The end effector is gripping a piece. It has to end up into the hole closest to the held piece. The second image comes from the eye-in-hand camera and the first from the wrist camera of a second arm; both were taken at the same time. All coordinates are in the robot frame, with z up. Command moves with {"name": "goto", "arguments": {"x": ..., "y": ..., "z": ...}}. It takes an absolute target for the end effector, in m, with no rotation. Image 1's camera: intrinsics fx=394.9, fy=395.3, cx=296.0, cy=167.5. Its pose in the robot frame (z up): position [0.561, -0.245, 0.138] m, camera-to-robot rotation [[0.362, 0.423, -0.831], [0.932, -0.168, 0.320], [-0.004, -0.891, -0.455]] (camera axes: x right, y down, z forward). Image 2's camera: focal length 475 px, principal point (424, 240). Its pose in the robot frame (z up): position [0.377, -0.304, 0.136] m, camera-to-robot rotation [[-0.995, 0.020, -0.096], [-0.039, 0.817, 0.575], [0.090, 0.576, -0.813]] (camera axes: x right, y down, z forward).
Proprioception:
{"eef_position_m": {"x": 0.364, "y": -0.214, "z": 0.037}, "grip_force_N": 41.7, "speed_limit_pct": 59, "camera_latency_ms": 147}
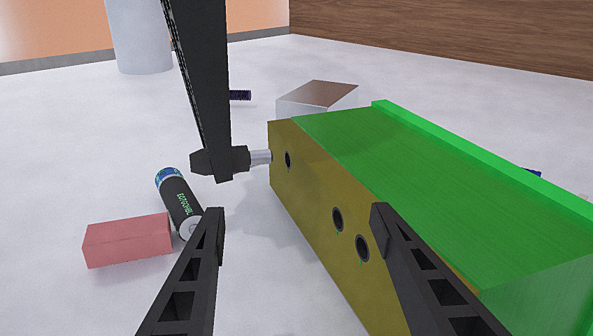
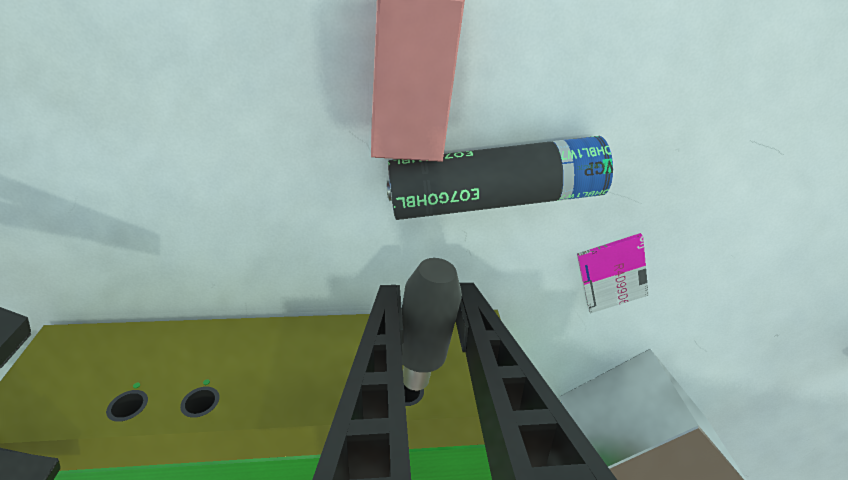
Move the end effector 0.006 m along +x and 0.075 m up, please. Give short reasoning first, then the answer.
Now at {"x": 0.364, "y": -0.214, "z": 0.037}
Move by {"x": 0.006, "y": 0.000, "z": 0.075}
x: 0.364 + 0.006 = 0.370
y: -0.214 + 0.000 = -0.214
z: 0.037 + 0.075 = 0.112
Answer: {"name": "goto", "arguments": {"x": 0.370, "y": -0.214, "z": 0.112}}
